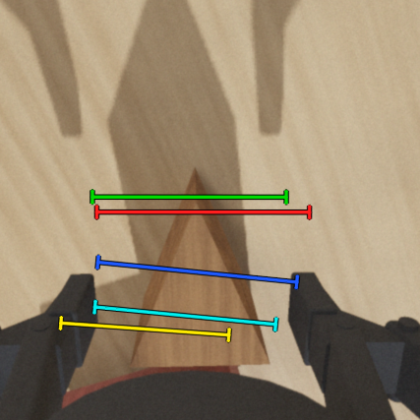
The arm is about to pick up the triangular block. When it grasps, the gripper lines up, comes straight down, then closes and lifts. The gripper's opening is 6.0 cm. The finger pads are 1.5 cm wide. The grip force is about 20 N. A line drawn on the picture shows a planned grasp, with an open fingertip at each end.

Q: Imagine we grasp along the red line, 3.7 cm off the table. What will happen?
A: It's held firmly, and lifts cleanly.
